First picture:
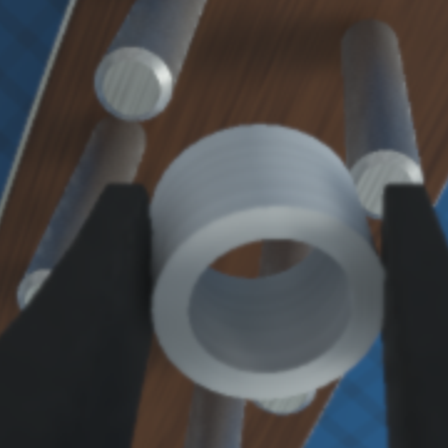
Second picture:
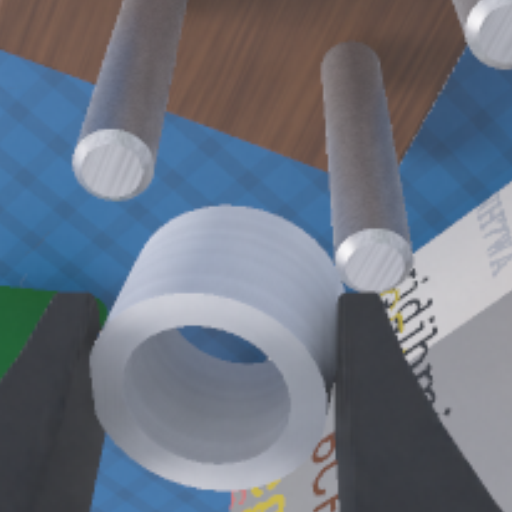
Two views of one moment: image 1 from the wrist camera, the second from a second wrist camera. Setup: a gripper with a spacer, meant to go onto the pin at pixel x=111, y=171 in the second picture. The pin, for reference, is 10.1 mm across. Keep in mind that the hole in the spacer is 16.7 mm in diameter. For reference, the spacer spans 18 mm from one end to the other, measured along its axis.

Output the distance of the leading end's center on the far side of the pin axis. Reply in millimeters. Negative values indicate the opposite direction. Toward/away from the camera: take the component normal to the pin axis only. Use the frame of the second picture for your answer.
2.7

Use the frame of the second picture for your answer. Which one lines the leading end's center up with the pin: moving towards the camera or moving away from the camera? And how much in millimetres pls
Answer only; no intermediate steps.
Towards, 2.7 mm

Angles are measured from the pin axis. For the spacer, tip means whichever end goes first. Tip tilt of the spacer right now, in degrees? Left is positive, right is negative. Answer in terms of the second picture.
-9°

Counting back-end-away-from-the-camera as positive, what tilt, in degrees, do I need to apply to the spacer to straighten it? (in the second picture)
3 degrees

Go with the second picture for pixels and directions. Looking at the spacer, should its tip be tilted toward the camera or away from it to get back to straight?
toward

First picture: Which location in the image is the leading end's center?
[254, 217]

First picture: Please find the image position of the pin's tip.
[385, 189]

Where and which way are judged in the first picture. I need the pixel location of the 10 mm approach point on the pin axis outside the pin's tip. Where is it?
[389, 225]

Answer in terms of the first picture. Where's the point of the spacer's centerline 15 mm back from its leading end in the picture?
[268, 293]

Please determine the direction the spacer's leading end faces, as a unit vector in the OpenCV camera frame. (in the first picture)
[-0.15, -0.47, 0.87]

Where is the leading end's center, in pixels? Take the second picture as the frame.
[238, 301]

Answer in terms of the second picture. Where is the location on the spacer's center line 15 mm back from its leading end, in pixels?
[210, 381]

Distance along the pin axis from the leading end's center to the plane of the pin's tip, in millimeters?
18.8 mm

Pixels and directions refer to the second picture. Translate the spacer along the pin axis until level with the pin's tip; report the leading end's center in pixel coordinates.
[243, 209]

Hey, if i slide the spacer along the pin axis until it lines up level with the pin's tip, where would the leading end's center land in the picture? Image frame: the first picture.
[263, 150]
